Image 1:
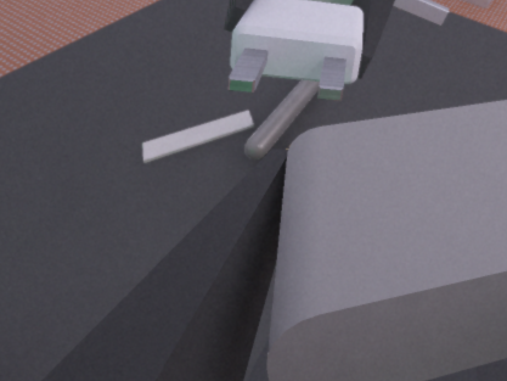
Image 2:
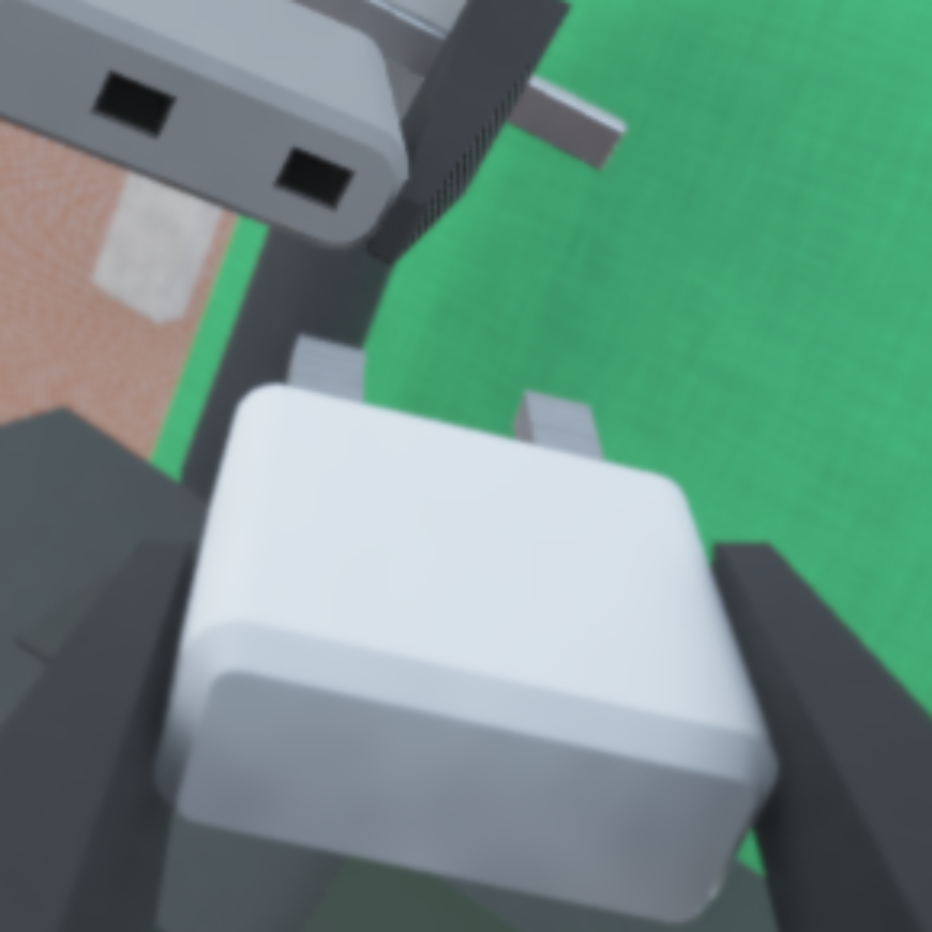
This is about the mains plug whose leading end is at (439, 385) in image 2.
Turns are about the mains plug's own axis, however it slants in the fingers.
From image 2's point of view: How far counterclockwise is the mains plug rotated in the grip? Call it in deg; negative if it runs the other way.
-16
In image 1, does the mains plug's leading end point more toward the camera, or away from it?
toward
